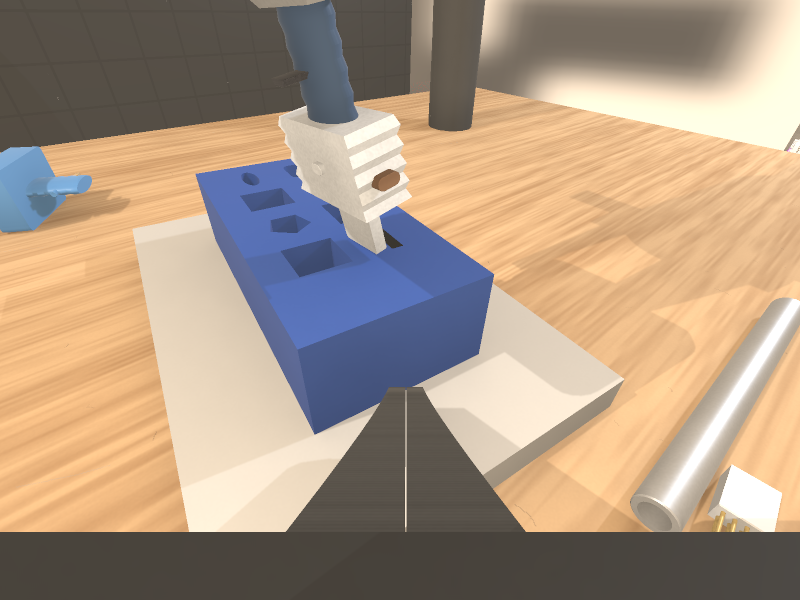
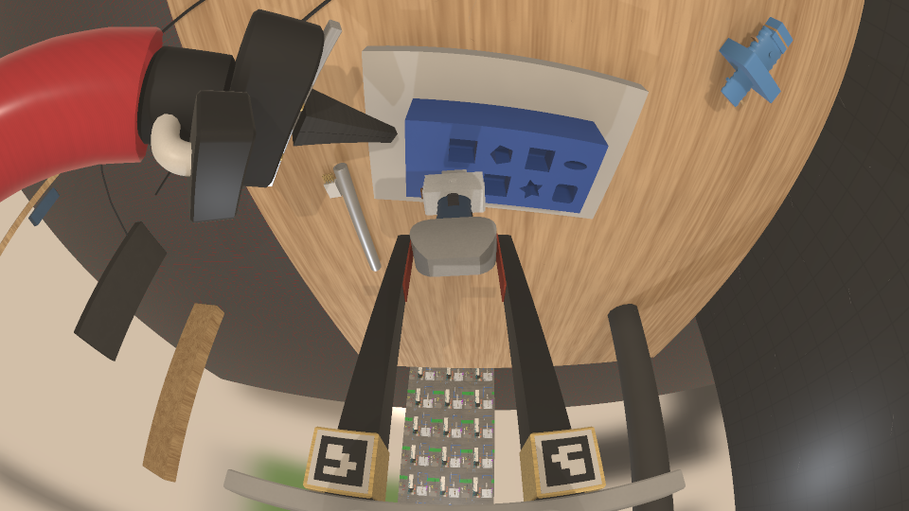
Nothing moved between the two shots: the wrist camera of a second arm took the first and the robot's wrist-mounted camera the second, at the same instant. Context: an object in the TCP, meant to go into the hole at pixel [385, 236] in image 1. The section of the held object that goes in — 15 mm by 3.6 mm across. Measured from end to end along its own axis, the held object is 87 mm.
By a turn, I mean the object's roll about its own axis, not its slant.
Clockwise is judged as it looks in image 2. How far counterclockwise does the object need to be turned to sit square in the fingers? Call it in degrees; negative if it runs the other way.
-4
